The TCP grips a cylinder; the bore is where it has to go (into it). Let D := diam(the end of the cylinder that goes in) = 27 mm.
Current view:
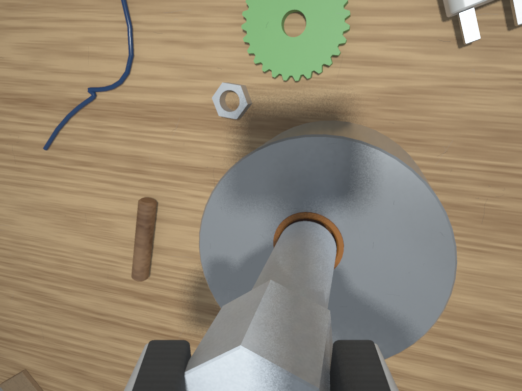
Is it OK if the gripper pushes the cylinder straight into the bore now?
Yes. It's lined up and straight, so push it straight in.
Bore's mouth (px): x=307, y=246
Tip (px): x=306, y=248
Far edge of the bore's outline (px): x=299, y=270
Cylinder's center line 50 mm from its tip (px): x=286, y=309
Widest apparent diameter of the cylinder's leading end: 59 px
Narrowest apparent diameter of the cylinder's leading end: 52 px
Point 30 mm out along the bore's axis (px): x=297, y=277
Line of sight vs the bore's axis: 26°
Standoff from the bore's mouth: 2.9 mm
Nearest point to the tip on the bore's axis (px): x=306, y=248
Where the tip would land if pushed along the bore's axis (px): x=307, y=245
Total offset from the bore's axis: 0.1 mm
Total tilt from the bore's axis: 0°
